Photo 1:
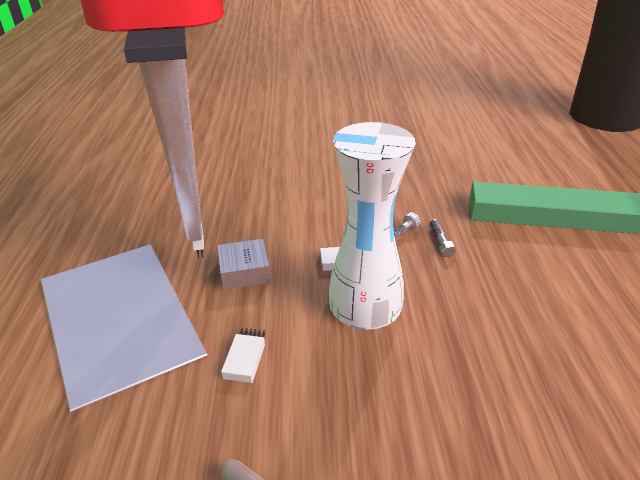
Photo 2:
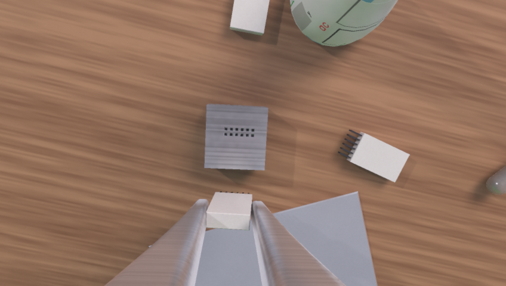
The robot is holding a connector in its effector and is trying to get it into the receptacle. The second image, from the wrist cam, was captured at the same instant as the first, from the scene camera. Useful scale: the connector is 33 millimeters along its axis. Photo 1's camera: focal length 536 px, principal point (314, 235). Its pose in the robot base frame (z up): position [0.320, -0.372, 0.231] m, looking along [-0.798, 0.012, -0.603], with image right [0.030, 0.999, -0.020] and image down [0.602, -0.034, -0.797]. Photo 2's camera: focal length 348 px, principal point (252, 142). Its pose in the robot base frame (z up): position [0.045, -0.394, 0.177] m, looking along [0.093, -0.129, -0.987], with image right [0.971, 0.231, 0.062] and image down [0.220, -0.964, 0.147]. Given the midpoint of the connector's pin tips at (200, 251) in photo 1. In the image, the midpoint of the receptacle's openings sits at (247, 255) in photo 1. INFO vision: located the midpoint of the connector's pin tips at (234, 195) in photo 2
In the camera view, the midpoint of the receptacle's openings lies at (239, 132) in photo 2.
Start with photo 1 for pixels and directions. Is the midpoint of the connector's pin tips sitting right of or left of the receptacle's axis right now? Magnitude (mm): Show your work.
Tip at (200, 251), receptacle at (247, 255)
Gap along the axis ≈ 8.1 mm
Pushed straight in, it lands at (202, 261)
Its miss has a component of 45.3 px left
Scale that way ≈ 1.59 px/mm
Offset = 45.3 / 1.59 = 28.5 mm
Answer: left, 28.5 mm
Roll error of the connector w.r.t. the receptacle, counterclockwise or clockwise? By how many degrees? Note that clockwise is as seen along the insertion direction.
0 degrees
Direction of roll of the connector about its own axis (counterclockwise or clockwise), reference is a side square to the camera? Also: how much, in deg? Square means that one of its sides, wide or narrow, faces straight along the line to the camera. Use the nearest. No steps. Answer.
clockwise, 4 degrees
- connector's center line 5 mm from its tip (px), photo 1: (199, 244)
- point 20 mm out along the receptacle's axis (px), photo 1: (244, 230)
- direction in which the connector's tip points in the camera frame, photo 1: [0.03, 0.85, 0.53]
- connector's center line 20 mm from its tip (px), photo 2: (230, 209)
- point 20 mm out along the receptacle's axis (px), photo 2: (240, 137)
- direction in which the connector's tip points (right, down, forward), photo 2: [0.02, -0.14, 0.99]
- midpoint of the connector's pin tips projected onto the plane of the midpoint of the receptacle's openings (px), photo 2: (234, 190)
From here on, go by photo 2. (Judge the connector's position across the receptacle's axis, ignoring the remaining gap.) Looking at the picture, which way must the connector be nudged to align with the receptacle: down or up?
Up
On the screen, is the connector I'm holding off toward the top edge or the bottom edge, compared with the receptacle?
bottom
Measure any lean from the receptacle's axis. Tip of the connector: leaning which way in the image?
Right
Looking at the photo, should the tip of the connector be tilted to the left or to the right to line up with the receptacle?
To the left.
